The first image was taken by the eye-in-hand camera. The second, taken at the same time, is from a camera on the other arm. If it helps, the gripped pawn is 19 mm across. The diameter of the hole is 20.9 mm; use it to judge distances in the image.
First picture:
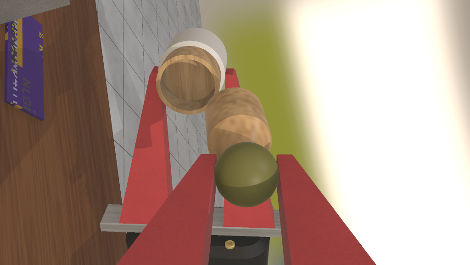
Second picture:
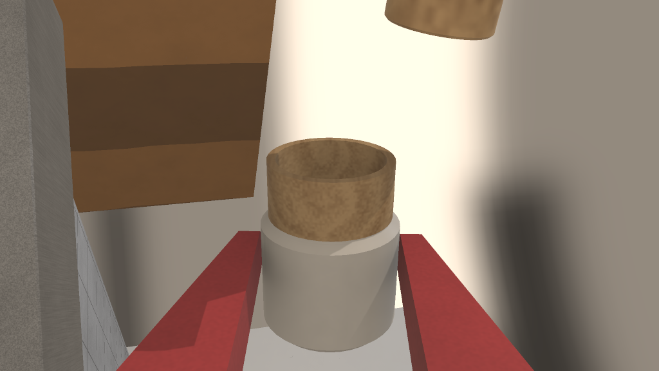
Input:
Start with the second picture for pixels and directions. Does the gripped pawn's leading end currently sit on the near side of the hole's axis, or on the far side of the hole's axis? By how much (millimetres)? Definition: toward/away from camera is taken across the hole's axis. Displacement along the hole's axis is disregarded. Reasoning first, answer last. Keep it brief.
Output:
The second picture: leading end at (438, 25), hole at (331, 157)
The first picture: leading end at (233, 112), hole at (187, 85)
Let g be the gap along the axis, d the offset away from the second picture's camera, and s the offset to the right in the second picture
s ≈ 18.0 mm
In the second picture it looks 22.9 mm out along the axis: 0.94 g + 0.34 d - 0.03 s = 22.9
In the first picture it looks 3.5 mm out along the axis: 0.39 g - 0.89 d - 0.22 s = 3.5
Solving: g = 24.1 mm, d = 2.2 mm
Answer: 2.2 mm to the far side
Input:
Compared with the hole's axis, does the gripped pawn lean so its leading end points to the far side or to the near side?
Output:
far side
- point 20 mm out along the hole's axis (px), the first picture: (180, 107)
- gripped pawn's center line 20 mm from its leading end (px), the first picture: (240, 147)
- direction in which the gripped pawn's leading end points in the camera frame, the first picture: [-0.10, -0.53, 0.84]
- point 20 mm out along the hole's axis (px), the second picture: (332, 49)
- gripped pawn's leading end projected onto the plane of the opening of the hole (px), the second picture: (427, 158)
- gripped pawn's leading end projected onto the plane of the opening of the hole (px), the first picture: (235, 85)
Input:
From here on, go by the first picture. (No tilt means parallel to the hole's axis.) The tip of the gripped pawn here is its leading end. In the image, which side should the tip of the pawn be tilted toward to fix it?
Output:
Right
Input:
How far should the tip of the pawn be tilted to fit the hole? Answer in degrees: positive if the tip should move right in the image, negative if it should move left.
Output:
+8°
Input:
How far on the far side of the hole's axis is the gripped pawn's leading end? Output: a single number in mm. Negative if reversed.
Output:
-4.0
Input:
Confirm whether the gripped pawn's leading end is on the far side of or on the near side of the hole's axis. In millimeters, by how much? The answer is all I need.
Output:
4.0 mm to the near side
